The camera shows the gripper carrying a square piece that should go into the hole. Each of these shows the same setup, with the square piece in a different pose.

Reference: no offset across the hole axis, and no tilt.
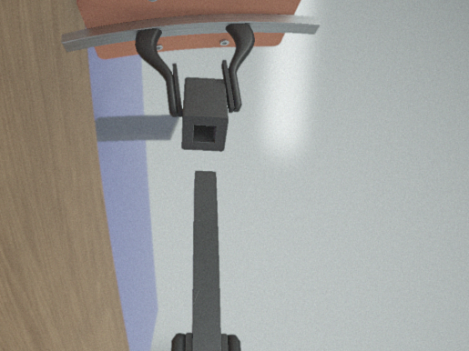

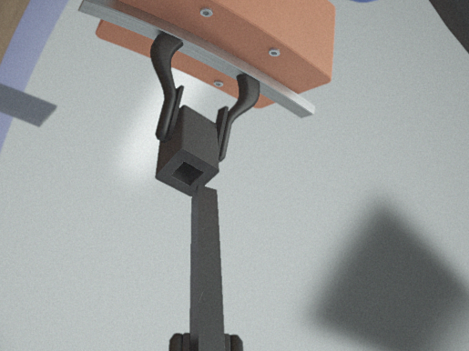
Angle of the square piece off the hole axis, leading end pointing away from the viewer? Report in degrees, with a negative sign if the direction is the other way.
+5
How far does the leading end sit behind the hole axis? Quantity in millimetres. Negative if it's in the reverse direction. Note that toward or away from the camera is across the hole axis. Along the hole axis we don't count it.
+5.0
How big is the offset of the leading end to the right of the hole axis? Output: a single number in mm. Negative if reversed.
+6.4
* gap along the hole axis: 5.2 mm

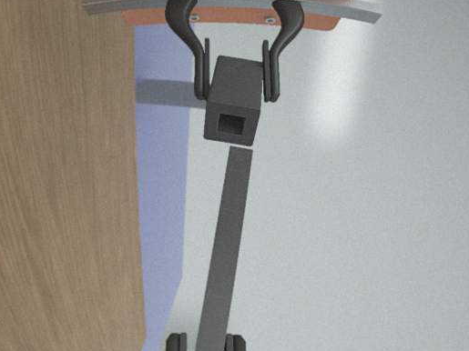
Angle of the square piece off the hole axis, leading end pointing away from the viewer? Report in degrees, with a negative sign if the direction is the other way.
-10
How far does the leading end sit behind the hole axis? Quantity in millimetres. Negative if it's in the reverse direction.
+1.2
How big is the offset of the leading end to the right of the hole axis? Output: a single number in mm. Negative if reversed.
+4.4
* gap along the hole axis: 11.8 mm

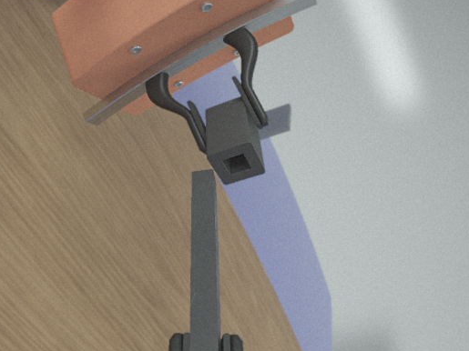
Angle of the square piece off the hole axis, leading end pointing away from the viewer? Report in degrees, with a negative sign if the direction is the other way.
0
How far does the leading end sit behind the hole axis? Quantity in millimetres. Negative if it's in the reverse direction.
-4.8
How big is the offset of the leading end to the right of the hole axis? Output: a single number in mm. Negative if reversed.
-12.0
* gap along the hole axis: 10.5 mm

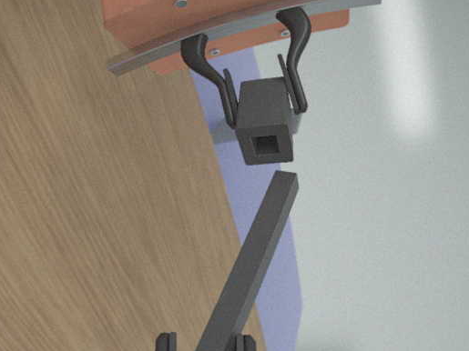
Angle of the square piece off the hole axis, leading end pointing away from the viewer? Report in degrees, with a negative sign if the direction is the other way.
-2
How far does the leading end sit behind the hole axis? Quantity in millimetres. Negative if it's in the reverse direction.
+5.6
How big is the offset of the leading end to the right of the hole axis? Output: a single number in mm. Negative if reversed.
+7.8
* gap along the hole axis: 9.9 mm

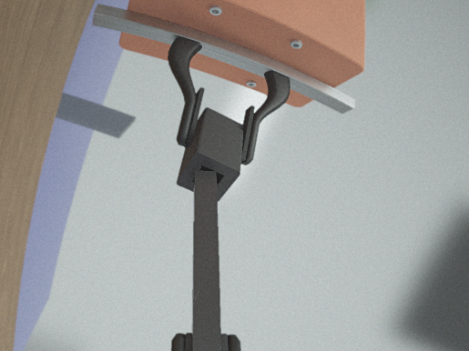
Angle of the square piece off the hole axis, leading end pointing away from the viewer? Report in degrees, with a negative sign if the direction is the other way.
-3
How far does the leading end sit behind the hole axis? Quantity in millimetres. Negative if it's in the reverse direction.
-0.9
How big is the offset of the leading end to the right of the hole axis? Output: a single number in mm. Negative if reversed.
-1.0
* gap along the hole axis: 0.8 mm

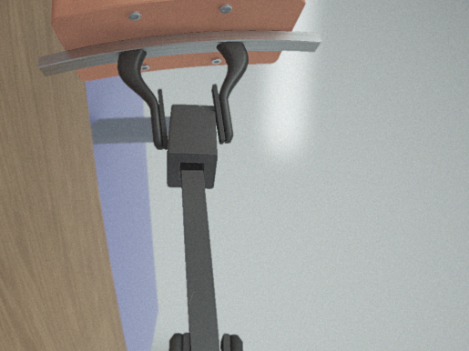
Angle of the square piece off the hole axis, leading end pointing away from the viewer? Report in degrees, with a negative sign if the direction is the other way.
0
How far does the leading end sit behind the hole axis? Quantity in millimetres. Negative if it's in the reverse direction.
-1.3
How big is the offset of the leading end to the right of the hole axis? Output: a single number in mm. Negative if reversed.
+0.3
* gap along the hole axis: 4.2 mm

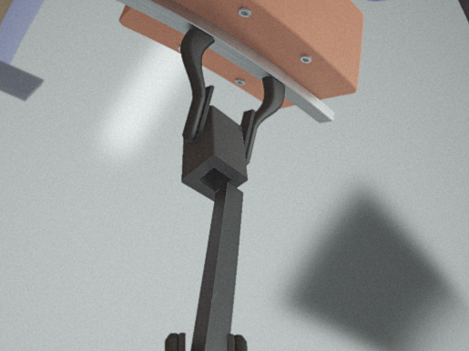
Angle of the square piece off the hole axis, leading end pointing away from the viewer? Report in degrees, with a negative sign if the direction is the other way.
+7
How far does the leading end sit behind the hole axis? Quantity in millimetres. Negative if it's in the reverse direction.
+5.0
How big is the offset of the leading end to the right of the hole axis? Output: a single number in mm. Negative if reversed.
+5.1
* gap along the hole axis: 1.7 mm
